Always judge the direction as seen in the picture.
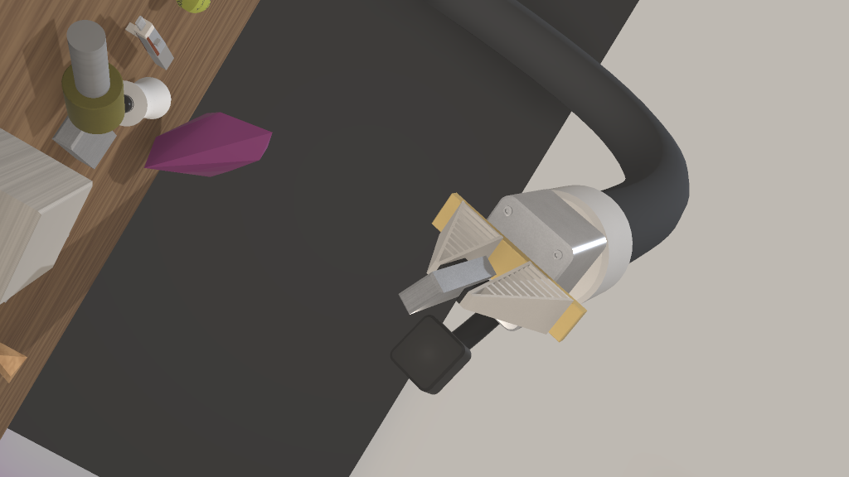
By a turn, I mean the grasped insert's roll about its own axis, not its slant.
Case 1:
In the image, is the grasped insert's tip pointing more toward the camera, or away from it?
toward

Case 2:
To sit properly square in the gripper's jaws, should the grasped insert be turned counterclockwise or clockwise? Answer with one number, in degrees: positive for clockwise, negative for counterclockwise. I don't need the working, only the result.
-20
